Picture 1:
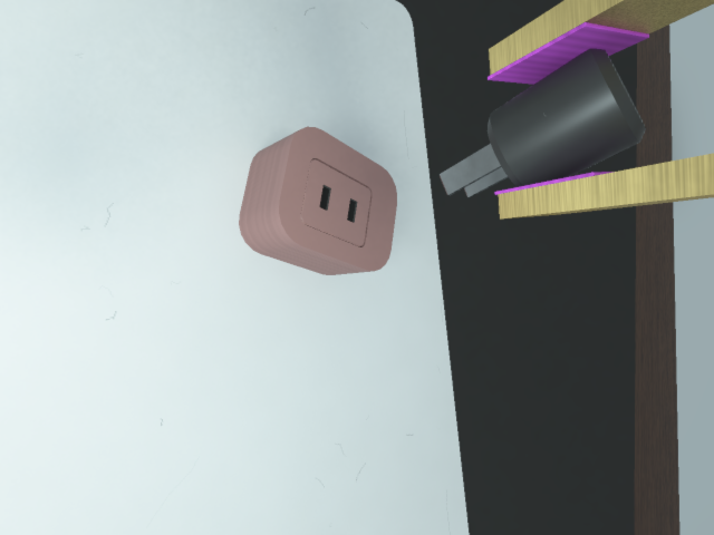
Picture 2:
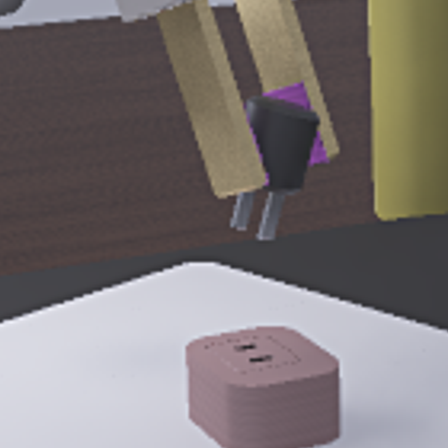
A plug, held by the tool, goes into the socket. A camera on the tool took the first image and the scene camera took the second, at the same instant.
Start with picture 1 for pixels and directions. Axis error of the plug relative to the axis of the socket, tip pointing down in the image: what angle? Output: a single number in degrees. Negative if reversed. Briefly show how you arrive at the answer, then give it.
Tip at [454, 187]
30 mm back along its center line: [560, 127]
If it were straight, that would be at [564, 159]
The difference has a component of 32.9 px up in the image
At about 4.31 px/mm, that's 32.9 / 4.31 = 7.6 mm
Its rear end leans asin(7.6 / 30) = 15° that way, so its tip points down in the image
Final answer: 15
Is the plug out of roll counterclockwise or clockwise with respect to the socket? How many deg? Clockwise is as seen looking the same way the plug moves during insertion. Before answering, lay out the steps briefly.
Across its tip, its midline runs from [450, 177] to [458, 197]
Matched to the socket, that would run from [452, 178] to [456, 196]
So it's rolled about 21° counterclockwise
Final answer: counterclockwise, 21°
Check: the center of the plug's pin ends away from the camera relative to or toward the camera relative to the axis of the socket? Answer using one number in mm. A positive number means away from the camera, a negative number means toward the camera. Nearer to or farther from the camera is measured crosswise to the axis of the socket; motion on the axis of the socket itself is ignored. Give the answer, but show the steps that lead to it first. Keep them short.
Picture 1: tip at [454, 187], socket at [339, 204]
Picture 2: tip at [251, 233], socket at [253, 353]
Let g be the gap along the axis, d the offset away from picture 1's camera, and s the offset downward in picture 1
s ≈ 3.9 mm
In picture 1 it looks 32.7 mm out along the axis: 0.68 g + 0.73 d - 0.01 s = 32.7
In picture 2 it looks 39.7 mm out along the axis: 0.93 g - 0.2 d - 0.29 s = 39.7
Solving: g = 44.6 mm, d = 3.3 mm
Final answer: 3.3
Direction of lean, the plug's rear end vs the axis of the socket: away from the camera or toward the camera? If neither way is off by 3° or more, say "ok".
away
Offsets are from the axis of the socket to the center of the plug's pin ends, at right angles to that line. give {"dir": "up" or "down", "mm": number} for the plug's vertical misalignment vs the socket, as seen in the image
{"dir": "down", "mm": 3.9}
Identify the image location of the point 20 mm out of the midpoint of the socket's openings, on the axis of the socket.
[380, 192]
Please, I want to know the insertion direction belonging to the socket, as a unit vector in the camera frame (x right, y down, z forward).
[-0.68, 0.08, 0.73]
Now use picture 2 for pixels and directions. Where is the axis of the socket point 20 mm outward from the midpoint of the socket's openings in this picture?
[251, 298]
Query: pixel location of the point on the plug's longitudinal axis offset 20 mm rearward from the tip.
[266, 175]
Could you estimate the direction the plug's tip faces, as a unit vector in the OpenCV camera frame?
[-0.25, 0.94, 0.24]
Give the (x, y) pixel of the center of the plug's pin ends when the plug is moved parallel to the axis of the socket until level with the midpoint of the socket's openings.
[255, 358]
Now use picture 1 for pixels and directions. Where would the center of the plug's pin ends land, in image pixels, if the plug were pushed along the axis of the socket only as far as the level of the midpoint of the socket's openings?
[348, 213]
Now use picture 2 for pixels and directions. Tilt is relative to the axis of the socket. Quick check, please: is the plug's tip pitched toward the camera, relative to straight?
Yes
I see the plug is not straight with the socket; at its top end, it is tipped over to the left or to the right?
It is tipped to the right.
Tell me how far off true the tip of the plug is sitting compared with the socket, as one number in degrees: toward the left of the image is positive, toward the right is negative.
17°
